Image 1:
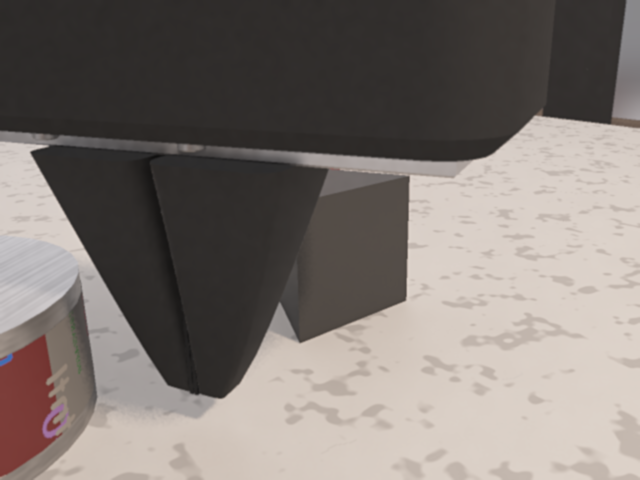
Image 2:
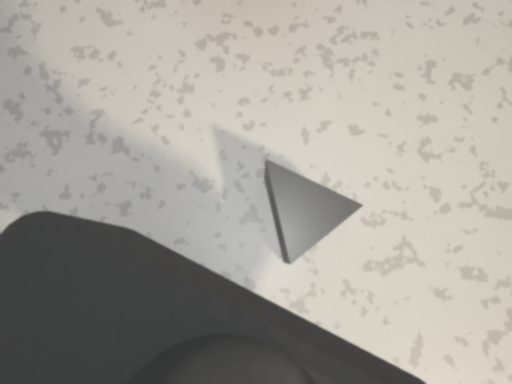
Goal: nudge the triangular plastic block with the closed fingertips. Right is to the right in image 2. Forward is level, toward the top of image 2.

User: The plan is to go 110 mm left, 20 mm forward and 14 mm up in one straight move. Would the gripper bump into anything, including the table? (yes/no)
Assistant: yes
